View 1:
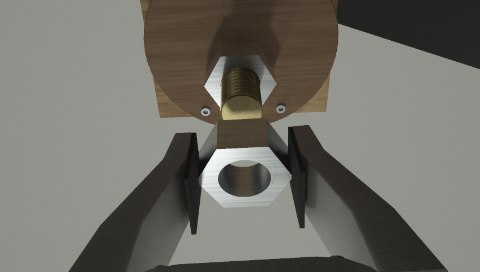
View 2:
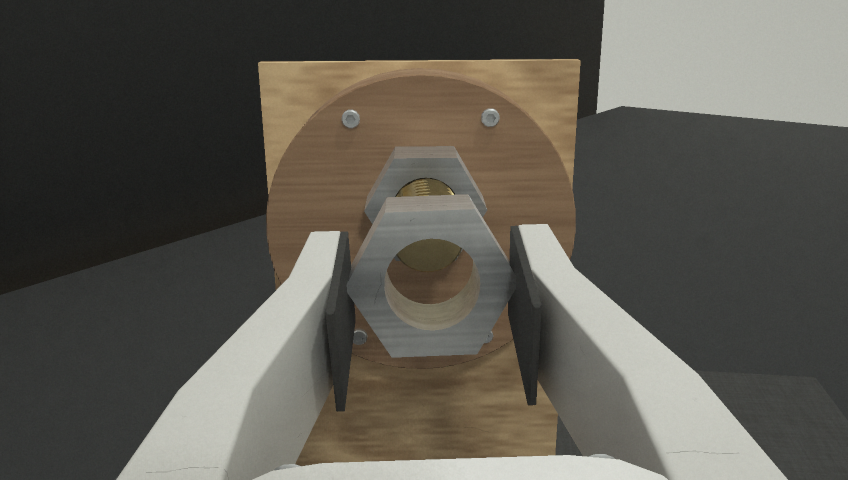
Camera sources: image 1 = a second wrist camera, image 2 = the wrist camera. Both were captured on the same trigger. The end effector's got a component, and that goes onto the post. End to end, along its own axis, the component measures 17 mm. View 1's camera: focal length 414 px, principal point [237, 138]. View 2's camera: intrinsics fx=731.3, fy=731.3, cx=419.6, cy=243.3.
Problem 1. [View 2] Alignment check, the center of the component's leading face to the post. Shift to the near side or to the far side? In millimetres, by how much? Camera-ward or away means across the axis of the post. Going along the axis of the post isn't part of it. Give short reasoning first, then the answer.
View 2: leading end at [429, 263], post at [427, 239]
View 1: leading end at [243, 149], post at [241, 113]
Let g be the gap along the axis, d the offset away from view 2's camera, and s the offset to the right in view 2
s ≈ 0.1 mm
In view 2 it looks 5.5 mm out along the axis: 0.33 g + 0.95 d = 5.5
In view 1 it looks 14.9 mm out along the axis: 0.53 g - 0.85 d + 0.04 s = 14.9
Solving: g = 24.0 mm, d = -2.6 mm
So: far side, 2.6 mm
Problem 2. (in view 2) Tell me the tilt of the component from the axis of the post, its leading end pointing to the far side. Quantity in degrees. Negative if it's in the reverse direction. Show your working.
If it were straight, the component would be seen about 21° from end-on
It's seen about 16° from end-on
Its back end leans 21 - 16 = 5° to the near side, so its leading end points to the far side
So: 5
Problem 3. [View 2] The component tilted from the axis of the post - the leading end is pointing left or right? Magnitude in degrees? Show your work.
Leading end at [429, 263]
10 mm back along its center line: [431, 275]
If it were straight, that would be at [430, 279]
The difference has a component of 0.6 px right
At about 4.54 px/mm, that's 0.6 / 4.54 = 0.1 mm
Its back end leans asin(0.1 / 10) = 1° that way, so its leading end points left
So: left, 1°
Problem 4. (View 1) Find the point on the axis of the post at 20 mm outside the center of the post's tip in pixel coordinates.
[242, 138]
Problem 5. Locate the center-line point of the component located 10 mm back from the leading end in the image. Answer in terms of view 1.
[244, 166]
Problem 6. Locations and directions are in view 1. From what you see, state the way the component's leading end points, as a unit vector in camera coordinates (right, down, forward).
[-0.01, -0.65, 0.76]
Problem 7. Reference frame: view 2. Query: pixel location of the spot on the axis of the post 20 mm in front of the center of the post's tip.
[429, 266]
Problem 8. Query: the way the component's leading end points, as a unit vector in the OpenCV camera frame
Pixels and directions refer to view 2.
[-0.02, -0.25, 0.97]
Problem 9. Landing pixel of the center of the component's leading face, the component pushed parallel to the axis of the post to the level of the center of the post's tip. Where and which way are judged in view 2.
[427, 230]
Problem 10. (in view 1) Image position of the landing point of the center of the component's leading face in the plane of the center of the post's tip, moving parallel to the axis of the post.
[242, 117]
